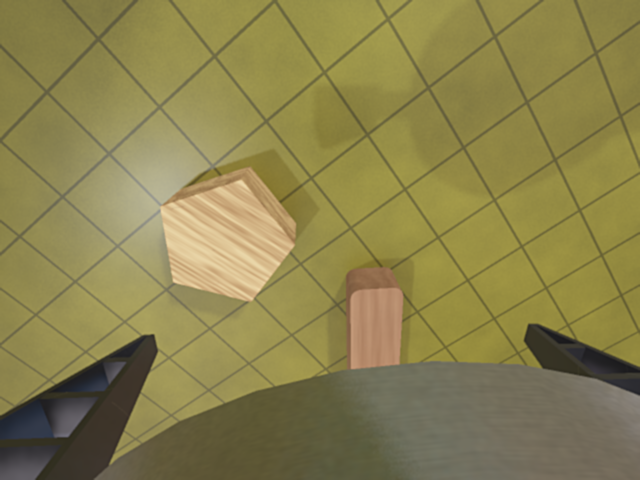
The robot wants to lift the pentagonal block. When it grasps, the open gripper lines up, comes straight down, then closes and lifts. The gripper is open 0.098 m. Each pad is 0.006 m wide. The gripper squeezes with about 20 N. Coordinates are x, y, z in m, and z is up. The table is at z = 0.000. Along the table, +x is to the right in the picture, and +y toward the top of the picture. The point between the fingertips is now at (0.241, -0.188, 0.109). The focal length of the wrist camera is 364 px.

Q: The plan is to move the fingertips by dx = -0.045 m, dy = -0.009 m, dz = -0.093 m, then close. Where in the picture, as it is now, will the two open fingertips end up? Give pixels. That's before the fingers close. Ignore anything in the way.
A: (136, 237) and (333, 233)

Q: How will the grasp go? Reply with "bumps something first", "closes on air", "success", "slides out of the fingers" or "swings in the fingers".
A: success
